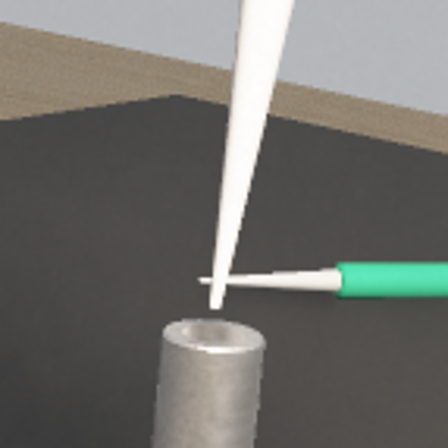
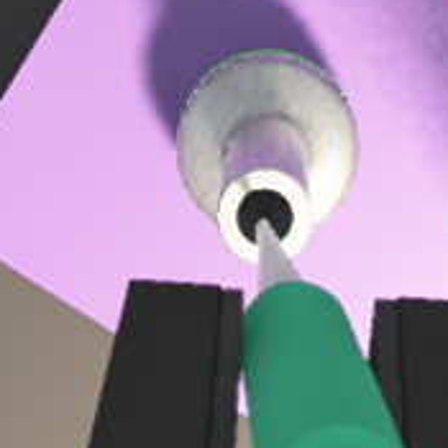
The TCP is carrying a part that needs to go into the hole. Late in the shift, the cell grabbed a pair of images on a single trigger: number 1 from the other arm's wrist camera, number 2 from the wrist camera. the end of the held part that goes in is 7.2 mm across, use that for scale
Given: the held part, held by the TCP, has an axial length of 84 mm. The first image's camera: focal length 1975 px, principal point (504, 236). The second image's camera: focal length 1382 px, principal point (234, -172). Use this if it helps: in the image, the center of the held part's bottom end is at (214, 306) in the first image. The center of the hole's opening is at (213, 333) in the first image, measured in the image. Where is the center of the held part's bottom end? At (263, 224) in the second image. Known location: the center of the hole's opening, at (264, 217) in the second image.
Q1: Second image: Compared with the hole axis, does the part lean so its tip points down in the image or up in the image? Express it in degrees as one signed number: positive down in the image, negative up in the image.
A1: -1

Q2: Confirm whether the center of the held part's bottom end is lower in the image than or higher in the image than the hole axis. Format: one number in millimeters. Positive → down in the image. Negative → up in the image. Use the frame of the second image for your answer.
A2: 0.2

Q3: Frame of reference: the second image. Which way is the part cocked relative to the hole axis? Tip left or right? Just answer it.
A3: Left

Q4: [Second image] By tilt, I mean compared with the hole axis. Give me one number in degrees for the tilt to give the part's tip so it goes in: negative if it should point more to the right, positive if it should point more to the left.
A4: -4°
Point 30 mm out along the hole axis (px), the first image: (236, 101)
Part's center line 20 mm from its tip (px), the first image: (240, 155)
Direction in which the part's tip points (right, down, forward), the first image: [-0.20, 0.95, 0.25]
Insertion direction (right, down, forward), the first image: [-0.13, 0.97, 0.22]
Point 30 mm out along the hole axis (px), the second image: (262, 276)
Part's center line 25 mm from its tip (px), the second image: (278, 278)
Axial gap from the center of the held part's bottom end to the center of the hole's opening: 3.6 mm
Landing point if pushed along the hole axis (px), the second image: (263, 218)
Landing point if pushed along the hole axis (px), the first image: (212, 333)
